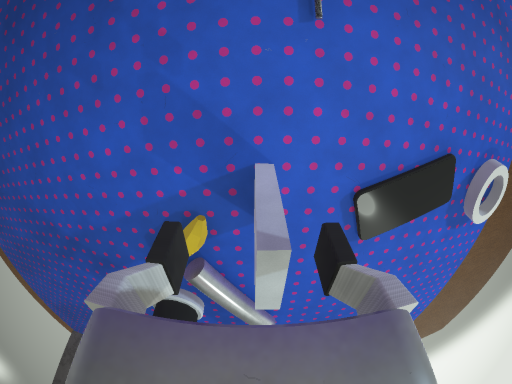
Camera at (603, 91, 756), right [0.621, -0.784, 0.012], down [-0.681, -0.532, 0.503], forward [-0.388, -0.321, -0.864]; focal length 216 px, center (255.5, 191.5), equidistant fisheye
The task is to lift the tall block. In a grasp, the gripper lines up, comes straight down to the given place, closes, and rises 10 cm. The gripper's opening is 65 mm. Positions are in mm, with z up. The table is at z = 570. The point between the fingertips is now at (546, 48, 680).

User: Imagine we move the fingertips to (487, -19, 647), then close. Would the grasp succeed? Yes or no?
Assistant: No

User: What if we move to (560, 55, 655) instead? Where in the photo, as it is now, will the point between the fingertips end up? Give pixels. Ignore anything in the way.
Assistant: (256, 188)

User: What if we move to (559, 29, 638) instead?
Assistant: (286, 197)

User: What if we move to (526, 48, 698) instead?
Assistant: (224, 291)

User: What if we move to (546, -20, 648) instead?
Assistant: (323, 250)
